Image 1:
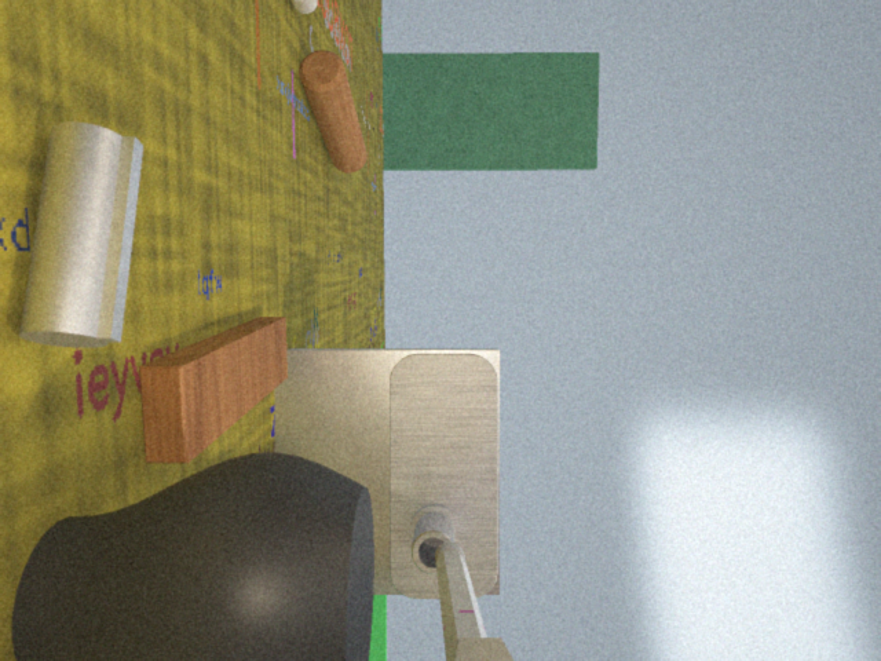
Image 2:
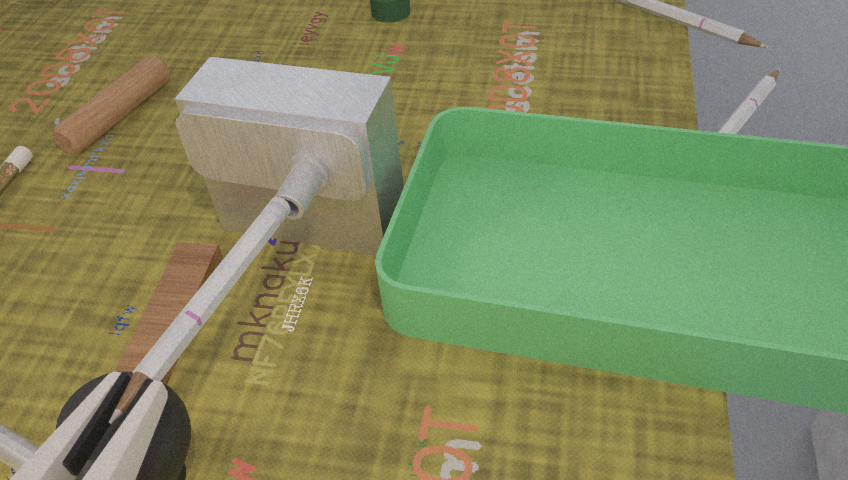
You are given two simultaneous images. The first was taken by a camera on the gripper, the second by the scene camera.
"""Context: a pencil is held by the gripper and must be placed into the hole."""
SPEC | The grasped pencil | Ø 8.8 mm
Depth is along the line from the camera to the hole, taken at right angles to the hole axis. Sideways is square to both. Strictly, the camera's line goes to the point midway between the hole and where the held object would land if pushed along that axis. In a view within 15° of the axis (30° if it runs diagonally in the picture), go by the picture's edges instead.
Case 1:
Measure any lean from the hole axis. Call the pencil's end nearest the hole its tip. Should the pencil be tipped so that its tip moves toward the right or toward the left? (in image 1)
Its tip should move toward the right.
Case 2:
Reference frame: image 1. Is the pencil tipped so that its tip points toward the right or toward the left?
Its tip points toward the left.
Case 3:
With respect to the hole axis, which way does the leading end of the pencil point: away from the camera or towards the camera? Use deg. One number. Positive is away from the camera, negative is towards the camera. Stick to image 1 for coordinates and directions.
5
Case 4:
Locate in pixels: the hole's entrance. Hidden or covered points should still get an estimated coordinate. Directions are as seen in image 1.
(433, 552)
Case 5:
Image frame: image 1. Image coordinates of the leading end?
(449, 555)
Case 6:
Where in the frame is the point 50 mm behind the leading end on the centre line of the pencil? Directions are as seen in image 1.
(459, 609)
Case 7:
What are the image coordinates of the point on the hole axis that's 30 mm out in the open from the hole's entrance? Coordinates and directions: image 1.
(430, 590)
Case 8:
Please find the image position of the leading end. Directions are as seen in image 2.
(282, 204)
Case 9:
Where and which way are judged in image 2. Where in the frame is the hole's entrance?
(288, 207)
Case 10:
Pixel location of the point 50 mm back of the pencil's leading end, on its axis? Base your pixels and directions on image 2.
(212, 292)
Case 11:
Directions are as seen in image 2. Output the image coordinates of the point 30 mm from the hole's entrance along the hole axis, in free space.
(256, 261)
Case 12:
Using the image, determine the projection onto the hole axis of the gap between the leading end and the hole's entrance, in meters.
0.003 m
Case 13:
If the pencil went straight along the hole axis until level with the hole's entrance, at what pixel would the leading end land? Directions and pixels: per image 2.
(285, 198)
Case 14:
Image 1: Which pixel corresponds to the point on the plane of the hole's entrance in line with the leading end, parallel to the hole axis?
(449, 552)
